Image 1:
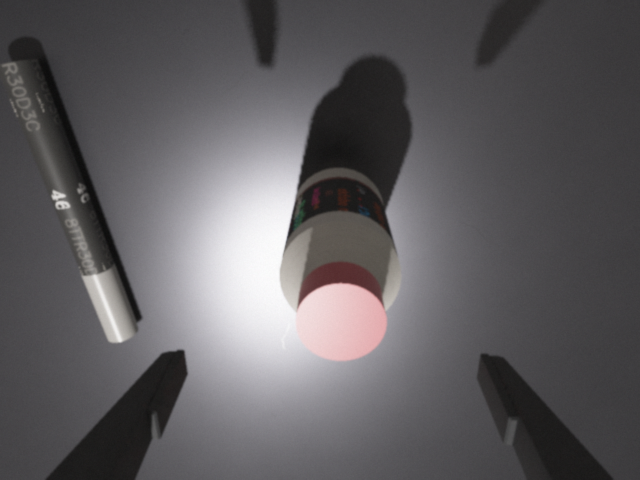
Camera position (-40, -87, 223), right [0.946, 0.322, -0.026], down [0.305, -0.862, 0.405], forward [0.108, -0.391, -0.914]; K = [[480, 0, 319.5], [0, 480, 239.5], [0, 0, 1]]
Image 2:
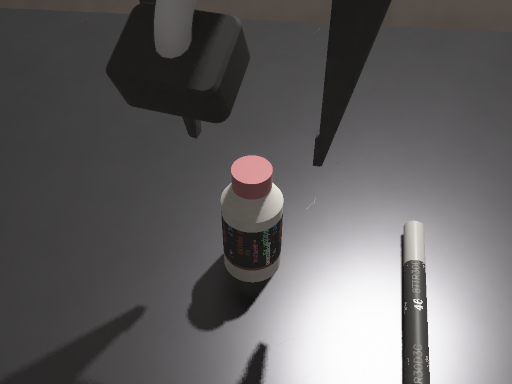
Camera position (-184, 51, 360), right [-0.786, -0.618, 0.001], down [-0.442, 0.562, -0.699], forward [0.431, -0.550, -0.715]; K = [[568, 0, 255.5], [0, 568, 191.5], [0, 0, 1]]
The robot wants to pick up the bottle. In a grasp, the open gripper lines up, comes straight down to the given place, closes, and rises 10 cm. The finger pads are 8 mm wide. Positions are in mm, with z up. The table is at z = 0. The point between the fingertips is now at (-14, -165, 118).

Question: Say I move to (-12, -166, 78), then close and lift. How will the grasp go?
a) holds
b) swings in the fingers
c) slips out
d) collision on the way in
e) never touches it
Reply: a
